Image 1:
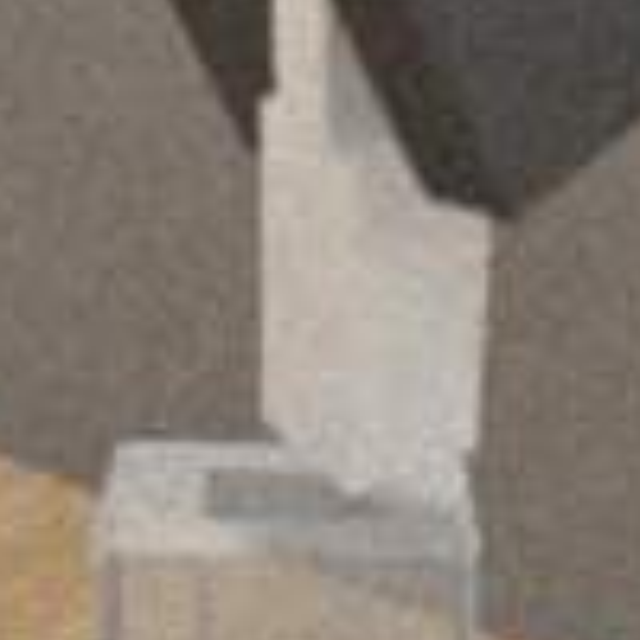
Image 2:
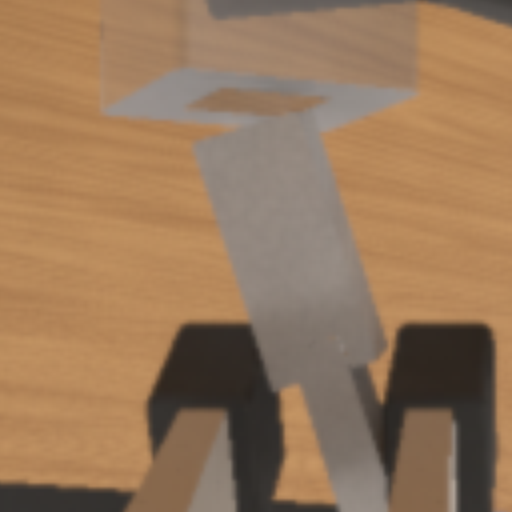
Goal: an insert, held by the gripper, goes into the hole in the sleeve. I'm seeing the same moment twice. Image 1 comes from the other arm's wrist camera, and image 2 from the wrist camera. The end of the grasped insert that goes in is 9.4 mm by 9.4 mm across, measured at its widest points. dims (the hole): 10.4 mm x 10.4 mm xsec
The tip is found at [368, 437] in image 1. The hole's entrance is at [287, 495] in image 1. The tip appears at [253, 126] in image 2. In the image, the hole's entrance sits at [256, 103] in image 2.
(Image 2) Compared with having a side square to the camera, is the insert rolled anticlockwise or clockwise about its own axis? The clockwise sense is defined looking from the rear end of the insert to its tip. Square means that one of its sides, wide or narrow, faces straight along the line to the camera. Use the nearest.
anticlockwise
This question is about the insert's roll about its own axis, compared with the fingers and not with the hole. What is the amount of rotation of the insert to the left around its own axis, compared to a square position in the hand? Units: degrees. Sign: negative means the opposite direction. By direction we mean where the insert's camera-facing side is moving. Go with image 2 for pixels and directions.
1
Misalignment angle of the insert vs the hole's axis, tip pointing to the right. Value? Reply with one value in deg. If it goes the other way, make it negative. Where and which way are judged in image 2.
-17
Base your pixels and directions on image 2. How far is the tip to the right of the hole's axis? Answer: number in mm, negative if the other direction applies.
-0.3
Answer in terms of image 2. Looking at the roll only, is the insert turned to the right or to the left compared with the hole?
left
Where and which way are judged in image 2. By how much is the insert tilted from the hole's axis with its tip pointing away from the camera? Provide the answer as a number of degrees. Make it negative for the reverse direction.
-7
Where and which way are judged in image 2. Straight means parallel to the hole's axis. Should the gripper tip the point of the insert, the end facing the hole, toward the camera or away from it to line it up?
Away from it
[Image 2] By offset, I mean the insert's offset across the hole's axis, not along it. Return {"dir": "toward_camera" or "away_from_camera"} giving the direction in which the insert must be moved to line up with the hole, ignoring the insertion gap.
{"dir": "away_from_camera"}
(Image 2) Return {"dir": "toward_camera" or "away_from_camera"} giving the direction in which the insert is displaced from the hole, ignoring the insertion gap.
{"dir": "toward_camera"}
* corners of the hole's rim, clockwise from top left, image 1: [206, 469], [370, 471], [374, 522], [198, 520]
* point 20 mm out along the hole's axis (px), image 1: [290, 168]
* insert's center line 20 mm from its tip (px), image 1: [377, 146]
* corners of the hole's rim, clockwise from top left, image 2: [181, 108], [222, 87], [334, 98], [288, 118]
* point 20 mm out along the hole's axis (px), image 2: [259, 326]
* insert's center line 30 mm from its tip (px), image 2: [360, 454]
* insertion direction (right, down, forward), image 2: [-0.02, -1.00, 0.03]
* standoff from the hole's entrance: 3.1 mm
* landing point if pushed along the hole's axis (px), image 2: [253, 90]
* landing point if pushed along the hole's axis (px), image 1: [368, 485]
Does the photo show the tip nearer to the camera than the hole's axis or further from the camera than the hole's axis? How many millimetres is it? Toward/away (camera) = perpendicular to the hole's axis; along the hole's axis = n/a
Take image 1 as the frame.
further, 2.3 mm
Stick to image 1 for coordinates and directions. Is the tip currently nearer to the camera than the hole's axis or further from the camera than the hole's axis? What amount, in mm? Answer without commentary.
further, 2.3 mm
